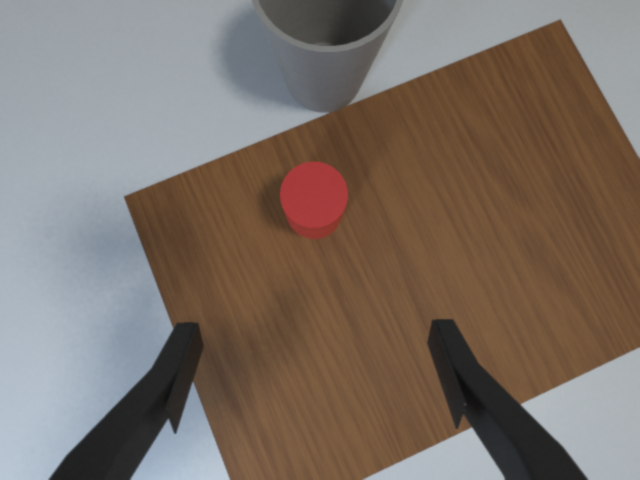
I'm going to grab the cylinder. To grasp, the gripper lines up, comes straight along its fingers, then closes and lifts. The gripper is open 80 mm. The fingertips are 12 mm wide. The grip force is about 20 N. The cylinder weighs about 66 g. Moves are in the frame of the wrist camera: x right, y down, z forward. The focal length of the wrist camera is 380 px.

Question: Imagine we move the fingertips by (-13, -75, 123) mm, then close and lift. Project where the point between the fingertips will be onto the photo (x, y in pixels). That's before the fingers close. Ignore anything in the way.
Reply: (299, 177)

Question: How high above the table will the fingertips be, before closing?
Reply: 35 mm

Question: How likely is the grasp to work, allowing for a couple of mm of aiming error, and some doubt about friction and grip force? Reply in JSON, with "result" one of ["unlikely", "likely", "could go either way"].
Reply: {"result": "likely"}

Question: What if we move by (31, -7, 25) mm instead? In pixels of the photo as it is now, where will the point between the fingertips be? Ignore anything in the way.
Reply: (391, 300)

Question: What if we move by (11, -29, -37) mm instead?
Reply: (358, 252)

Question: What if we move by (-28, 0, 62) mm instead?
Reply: (261, 303)

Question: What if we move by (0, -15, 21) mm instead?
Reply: (316, 284)
